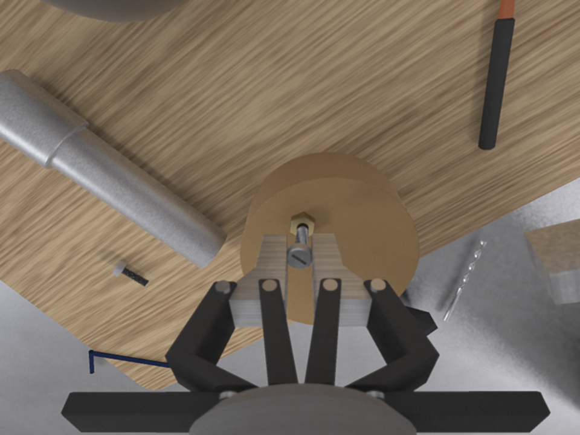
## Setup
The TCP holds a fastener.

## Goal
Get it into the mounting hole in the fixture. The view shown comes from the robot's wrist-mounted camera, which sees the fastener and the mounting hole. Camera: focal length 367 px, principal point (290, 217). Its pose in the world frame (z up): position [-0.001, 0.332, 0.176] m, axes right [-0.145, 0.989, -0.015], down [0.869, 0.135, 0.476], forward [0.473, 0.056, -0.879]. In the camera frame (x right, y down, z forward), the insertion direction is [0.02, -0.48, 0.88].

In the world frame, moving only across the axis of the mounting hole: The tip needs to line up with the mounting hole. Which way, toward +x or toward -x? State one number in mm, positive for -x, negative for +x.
-2.6

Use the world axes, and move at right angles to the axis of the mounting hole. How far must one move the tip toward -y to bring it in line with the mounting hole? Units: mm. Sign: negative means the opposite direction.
-0.5

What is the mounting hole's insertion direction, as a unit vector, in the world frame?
[0.00, 0.00, -1.00]

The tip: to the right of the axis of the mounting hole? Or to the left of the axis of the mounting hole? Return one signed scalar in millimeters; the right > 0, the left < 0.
0.0

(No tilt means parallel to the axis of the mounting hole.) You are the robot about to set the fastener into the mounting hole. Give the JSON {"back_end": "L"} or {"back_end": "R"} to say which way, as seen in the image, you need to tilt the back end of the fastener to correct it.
{"back_end": "R"}

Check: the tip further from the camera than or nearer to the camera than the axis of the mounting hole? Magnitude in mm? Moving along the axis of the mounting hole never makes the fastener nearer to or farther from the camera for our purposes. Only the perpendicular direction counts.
2.6 mm nearer

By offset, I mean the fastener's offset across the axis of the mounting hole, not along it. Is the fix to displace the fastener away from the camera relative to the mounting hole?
Yes
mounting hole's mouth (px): (302, 228)
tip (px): (302, 231)
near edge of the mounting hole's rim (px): (302, 222)
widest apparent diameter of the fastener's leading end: 12 px
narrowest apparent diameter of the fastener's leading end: 10 px

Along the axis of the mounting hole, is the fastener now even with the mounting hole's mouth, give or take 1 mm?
no
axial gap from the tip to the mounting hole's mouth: 7.2 mm
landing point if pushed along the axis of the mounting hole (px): (302, 223)
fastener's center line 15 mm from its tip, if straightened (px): (303, 251)
